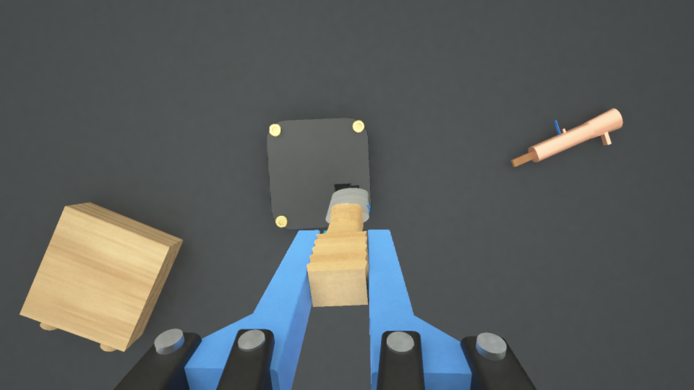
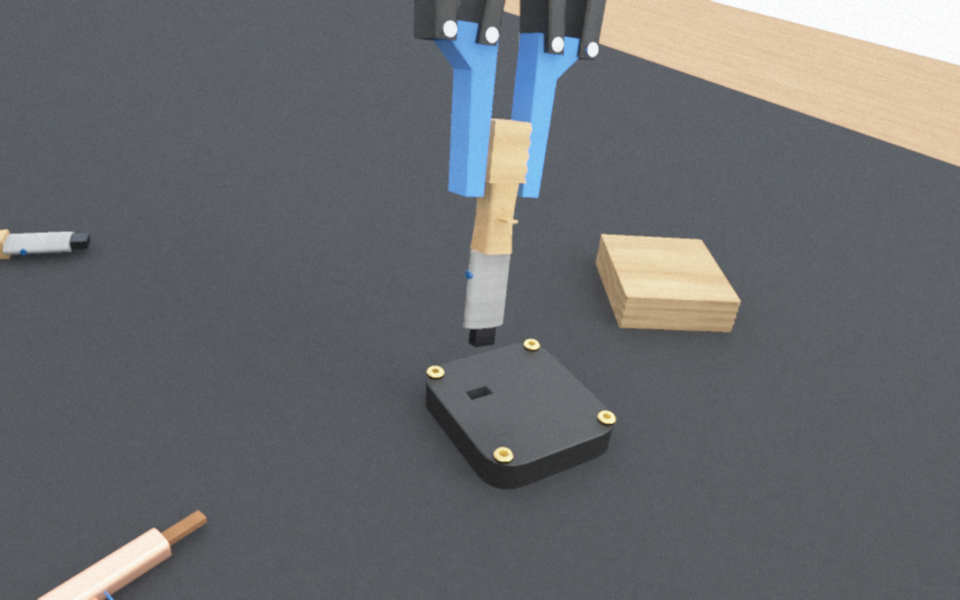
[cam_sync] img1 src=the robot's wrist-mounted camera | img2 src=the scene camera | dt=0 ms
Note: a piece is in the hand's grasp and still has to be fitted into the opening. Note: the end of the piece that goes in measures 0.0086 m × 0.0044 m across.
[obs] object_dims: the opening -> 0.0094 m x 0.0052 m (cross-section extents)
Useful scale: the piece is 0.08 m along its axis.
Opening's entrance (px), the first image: (343, 188)
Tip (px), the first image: (350, 189)
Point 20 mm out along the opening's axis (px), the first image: (346, 191)
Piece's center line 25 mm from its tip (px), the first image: (348, 208)
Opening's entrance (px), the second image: (478, 392)
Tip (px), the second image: (481, 344)
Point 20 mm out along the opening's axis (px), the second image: (483, 350)
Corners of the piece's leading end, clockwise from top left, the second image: (468, 343), (487, 341), (493, 344), (475, 347)
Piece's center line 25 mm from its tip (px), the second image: (488, 278)
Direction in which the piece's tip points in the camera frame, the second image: [-0.10, 0.96, 0.27]
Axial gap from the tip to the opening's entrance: 23.9 mm
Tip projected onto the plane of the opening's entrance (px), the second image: (475, 394)
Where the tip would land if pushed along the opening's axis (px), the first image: (346, 186)

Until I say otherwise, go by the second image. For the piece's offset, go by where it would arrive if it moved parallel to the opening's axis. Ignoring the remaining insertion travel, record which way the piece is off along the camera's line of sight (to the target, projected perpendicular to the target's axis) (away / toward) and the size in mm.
Toward, 1.7 mm

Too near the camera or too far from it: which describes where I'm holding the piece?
Too near the camera.

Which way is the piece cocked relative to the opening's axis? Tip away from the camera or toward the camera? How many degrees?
Toward, 17°

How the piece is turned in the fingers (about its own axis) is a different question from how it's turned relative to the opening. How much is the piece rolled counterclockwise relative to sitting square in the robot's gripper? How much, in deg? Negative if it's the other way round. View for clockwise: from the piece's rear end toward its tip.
+3

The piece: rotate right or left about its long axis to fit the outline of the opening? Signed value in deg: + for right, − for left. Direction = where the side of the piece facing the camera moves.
-3

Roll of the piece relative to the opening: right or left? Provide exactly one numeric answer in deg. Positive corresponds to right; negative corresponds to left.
+3

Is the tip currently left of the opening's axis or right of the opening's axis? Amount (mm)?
Left, 1.0 mm

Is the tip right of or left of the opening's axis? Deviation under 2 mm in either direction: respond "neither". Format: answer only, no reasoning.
neither

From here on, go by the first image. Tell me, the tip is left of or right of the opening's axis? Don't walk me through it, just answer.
Right

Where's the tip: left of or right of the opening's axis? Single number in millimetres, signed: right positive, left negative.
+1.8
